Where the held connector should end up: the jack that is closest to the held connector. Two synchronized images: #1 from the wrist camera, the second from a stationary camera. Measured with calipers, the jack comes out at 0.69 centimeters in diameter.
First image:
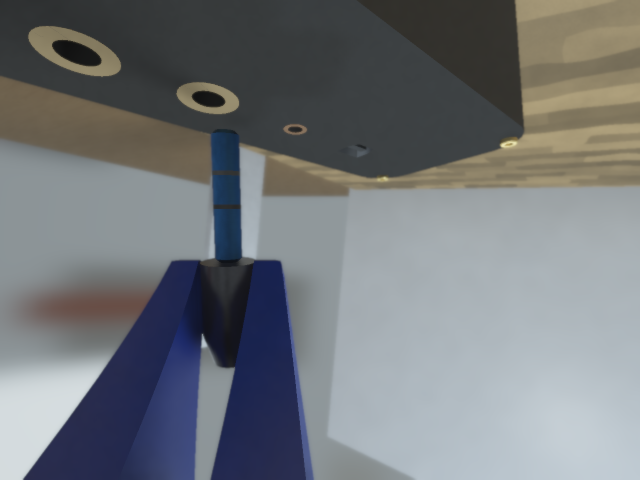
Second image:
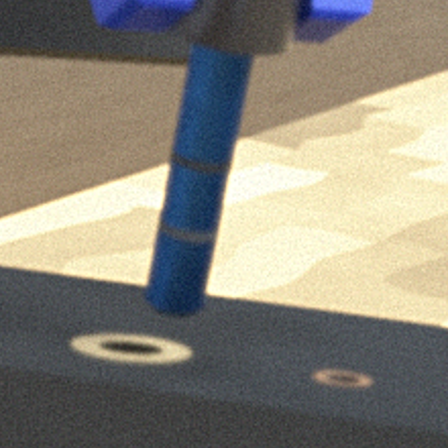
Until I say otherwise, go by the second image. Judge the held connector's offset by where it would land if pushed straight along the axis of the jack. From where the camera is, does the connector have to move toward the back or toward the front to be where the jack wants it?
back

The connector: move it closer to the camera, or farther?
Farther

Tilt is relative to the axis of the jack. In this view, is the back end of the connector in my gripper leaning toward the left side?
No

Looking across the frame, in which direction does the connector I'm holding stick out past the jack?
To the right.

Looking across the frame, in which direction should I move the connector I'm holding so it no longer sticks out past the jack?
To the left.

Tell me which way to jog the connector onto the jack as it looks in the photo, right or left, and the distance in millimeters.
Left, 3.9 millimeters

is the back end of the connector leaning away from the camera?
no

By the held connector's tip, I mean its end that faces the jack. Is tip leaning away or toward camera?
away

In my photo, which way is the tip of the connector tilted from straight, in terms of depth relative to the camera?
Away from the camera
